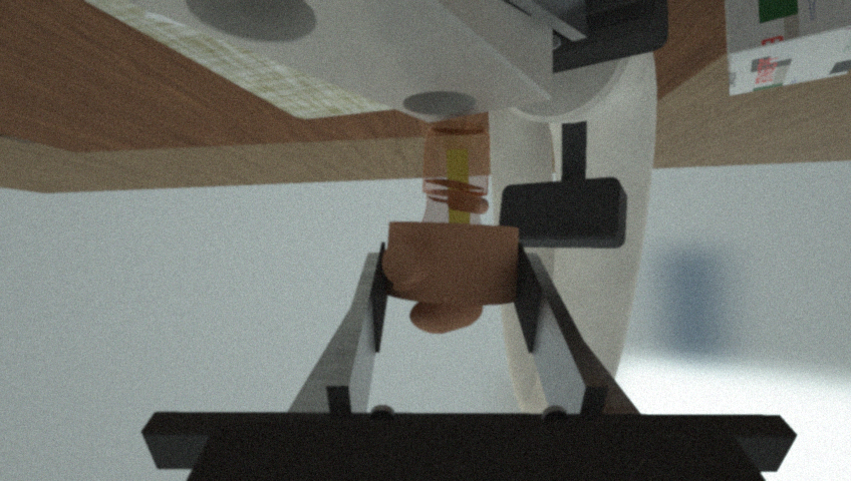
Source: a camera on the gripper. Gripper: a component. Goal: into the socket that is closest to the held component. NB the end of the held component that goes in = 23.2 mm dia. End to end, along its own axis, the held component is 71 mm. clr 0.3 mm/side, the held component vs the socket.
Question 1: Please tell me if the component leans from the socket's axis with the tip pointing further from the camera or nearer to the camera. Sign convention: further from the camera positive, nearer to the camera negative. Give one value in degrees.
0

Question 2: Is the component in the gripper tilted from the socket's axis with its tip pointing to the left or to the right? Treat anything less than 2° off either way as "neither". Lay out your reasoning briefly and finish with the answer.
Tip at (458, 128)
50 mm back along its center line: (451, 268)
If it were straight, that would be at (457, 268)
The difference has a component of 6.7 px to the left
At about 2.81 px/mm, that's 6.7 / 2.81 = 2.4 mm
Its tail end leans asin(2.4 / 50) = 3° that way, so its tip points to the right
Answer: Right

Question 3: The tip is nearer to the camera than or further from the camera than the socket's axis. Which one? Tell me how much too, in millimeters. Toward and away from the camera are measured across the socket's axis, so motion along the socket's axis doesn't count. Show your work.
Tip at (458, 128), socket at (439, 104)
Gap along the axis ≈ 4.2 mm
Pushed straight in, it lands at (458, 116)
Its miss has a component of 12.4 px further from the camera
Scale that way ≈ 0.88 px/mm
Offset = 12.4 / 0.88 = 14.1 mm
Answer: Further, 14.1 mm
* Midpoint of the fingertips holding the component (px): (450, 270)
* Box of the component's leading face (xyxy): [430, 120, 485, 135]
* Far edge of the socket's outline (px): (440, 115)
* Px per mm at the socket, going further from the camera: 1.0
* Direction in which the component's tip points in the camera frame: [0.05, -1.00, 0.00]
